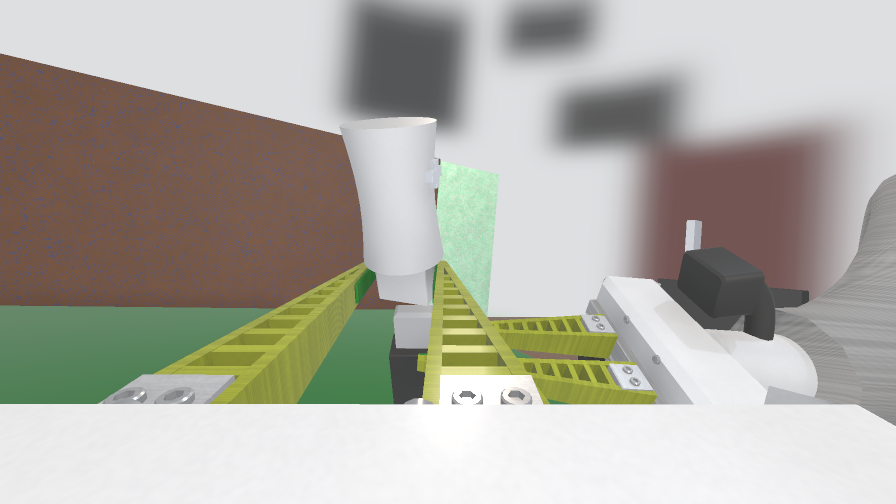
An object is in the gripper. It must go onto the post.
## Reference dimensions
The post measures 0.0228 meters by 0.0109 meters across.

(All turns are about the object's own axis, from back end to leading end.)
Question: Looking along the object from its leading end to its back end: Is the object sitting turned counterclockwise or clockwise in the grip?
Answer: Counterclockwise
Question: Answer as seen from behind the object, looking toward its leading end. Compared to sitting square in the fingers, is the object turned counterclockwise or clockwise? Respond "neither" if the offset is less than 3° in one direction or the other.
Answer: Clockwise
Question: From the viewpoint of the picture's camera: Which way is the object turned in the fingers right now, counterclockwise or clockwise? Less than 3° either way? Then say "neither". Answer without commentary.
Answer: Clockwise
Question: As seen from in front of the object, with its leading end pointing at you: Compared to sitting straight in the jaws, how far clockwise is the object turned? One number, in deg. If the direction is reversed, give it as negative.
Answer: -18
